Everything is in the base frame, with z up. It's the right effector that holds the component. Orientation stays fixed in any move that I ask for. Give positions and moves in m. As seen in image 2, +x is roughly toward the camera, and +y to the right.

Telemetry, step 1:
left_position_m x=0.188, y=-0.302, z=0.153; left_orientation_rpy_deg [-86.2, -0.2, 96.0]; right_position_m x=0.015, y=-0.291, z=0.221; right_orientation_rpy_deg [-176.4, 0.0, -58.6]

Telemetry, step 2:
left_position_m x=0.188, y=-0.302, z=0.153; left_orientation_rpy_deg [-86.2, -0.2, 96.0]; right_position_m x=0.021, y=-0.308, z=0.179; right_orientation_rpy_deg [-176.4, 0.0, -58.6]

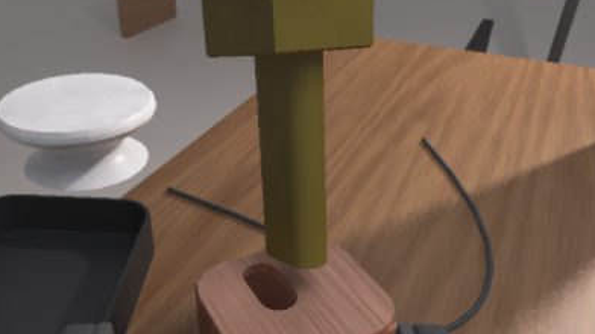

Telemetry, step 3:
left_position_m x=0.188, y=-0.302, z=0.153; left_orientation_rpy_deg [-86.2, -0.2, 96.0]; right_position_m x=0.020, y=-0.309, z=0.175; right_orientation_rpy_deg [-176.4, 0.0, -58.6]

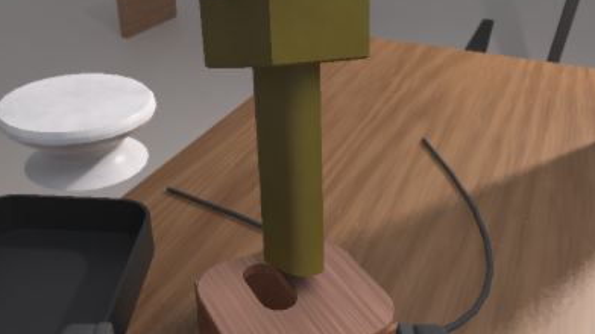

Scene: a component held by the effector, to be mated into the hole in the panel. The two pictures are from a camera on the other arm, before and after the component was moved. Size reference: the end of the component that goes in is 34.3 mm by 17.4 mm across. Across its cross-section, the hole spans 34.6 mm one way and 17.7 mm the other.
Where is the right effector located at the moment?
x=0.020, y=-0.309, z=0.175
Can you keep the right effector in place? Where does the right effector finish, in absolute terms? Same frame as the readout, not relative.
x=0.020, y=-0.309, z=0.175
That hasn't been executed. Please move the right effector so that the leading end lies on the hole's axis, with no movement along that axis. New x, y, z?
x=0.028, y=-0.319, z=0.175
